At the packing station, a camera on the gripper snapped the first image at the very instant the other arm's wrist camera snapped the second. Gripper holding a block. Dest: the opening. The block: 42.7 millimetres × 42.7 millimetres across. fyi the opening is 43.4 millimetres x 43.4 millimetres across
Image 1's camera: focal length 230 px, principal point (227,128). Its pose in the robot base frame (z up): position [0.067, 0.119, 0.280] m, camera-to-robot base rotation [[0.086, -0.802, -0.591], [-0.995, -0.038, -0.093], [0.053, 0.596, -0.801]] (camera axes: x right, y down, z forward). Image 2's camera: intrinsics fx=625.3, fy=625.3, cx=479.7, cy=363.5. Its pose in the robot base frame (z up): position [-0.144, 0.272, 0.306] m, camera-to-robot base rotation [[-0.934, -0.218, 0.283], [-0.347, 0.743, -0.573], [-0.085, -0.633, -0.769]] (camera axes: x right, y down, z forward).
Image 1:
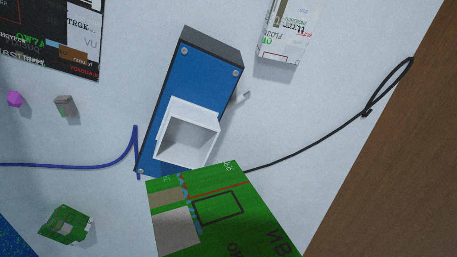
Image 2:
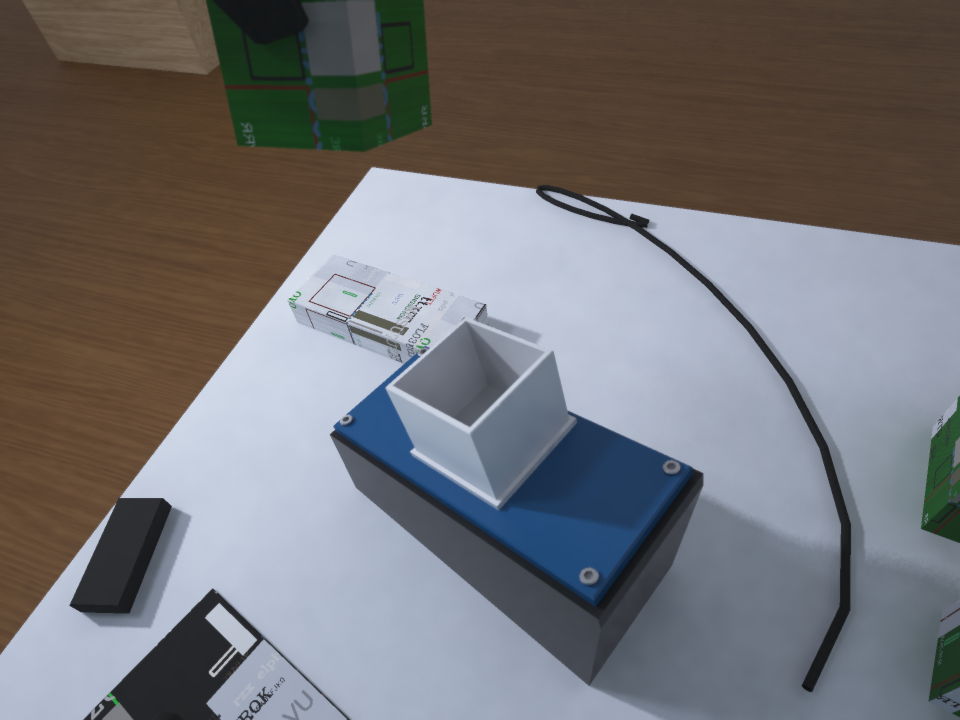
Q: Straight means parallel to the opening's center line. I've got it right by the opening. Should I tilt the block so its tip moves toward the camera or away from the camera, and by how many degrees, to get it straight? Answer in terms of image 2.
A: Tip away from the camera, 9°
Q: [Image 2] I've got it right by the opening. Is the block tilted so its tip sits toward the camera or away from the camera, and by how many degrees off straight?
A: Tip toward the camera, 9°
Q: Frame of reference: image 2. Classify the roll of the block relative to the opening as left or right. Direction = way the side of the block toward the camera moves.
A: right
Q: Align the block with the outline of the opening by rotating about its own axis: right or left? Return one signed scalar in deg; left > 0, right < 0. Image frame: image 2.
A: 23
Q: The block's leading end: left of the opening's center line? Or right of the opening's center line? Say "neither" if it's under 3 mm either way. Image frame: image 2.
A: left
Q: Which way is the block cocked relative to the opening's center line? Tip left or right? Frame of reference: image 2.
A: left
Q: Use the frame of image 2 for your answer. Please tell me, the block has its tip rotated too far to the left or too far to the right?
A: Too far to the left.
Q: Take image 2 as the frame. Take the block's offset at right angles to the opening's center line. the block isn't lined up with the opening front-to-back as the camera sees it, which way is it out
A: back, away from the camera
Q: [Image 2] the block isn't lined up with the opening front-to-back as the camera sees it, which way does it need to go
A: forward, toward the camera
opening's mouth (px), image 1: (186,144)
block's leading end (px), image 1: (193,200)
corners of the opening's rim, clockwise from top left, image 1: (171,116), (217,132), (199,169), (155,157)
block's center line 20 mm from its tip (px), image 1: (206,234)
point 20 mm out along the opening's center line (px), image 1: (186,156)
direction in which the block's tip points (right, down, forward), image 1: [-0.40, -0.51, 0.76]
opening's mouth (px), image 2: (467,369)
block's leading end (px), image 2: (339,135)
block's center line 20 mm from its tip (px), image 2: (329,63)
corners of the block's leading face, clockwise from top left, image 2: (237,145), (320,121), (432,125), (364,151)
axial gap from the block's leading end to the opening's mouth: 94 mm
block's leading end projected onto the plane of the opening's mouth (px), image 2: (430,356)
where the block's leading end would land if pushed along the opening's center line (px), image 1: (192,125)
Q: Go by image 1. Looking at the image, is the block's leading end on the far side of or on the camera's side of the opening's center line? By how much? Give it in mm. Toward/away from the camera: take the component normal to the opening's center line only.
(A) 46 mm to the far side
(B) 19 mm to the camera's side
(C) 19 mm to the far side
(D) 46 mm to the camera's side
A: B
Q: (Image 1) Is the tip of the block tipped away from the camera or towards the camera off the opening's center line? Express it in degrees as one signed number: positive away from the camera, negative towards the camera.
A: -7
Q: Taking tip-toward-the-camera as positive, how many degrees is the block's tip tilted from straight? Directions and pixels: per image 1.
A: 7 degrees
